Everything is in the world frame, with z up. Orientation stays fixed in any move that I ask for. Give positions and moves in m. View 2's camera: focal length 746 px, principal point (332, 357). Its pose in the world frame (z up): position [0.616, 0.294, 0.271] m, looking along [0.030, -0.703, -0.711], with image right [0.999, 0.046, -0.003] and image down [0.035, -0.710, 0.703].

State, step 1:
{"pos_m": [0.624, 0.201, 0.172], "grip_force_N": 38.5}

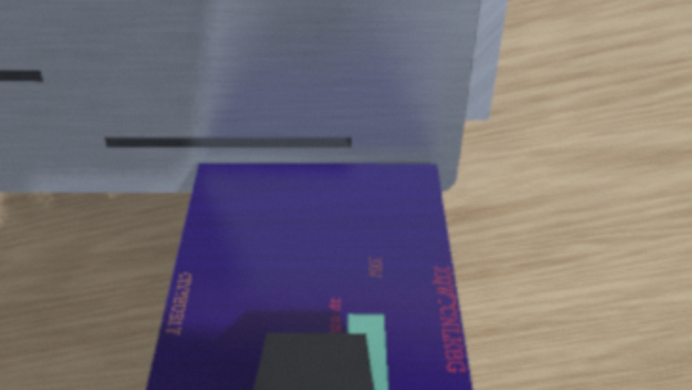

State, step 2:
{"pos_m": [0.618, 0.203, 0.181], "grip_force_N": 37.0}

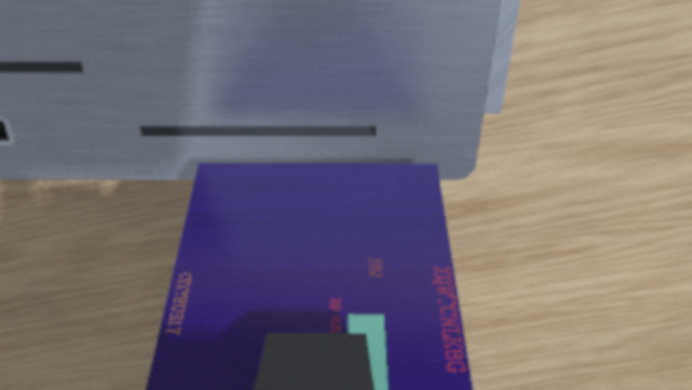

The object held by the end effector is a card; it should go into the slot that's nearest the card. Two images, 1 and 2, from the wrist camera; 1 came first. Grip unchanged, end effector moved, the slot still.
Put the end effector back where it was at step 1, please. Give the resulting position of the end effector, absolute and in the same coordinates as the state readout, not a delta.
[0.624, 0.201, 0.172]
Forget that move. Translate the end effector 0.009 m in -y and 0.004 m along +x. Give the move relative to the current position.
[0.004, -0.009, 0.000]
